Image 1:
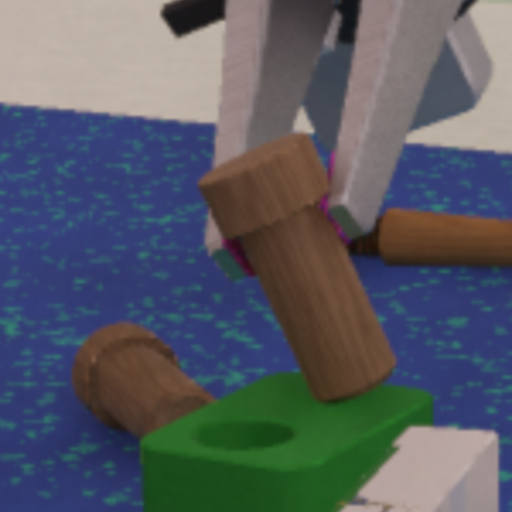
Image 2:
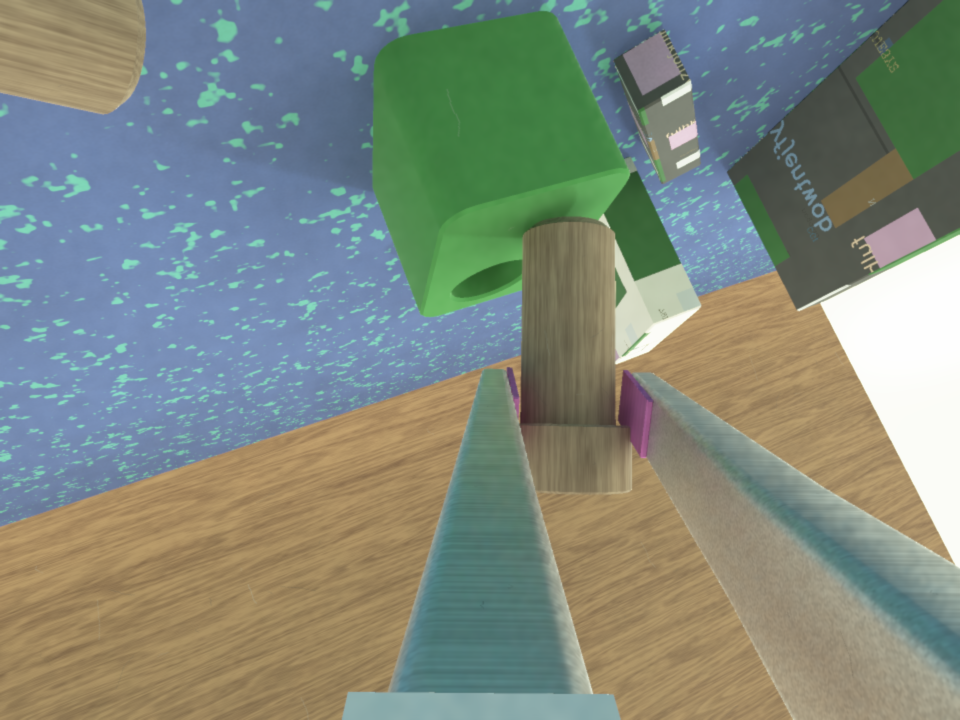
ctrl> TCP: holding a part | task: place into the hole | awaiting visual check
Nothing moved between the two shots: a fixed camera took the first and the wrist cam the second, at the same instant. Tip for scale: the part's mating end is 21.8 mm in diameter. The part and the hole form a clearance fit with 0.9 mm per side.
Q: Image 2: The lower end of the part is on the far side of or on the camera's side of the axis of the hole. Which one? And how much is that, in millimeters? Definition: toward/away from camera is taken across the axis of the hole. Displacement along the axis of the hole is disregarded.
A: Camera's side, 25 mm
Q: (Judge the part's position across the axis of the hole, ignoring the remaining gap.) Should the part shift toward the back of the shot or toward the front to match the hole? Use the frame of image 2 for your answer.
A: Toward the back
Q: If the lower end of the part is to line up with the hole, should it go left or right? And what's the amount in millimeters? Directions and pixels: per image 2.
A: Left, 24 mm
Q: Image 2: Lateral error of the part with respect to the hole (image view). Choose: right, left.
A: Right
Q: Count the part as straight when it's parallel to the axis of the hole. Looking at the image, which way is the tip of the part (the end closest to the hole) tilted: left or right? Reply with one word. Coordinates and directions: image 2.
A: right
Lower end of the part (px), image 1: (358, 386)
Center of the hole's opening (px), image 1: (244, 432)
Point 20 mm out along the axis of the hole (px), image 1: (241, 349)
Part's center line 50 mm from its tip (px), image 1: (271, 198)
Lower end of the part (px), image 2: (568, 229)
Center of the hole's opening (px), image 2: (491, 281)
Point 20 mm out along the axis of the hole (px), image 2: (517, 345)
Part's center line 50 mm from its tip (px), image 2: (567, 440)
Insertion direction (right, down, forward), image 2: [-0.36, -0.91, 0.19]
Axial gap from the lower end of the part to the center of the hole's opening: 4 mm
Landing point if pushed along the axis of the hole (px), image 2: (562, 216)
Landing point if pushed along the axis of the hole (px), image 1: (359, 401)
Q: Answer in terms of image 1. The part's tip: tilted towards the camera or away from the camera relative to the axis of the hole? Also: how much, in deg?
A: Towards, 3°
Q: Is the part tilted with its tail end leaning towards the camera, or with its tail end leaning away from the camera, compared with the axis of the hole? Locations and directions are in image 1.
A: Away
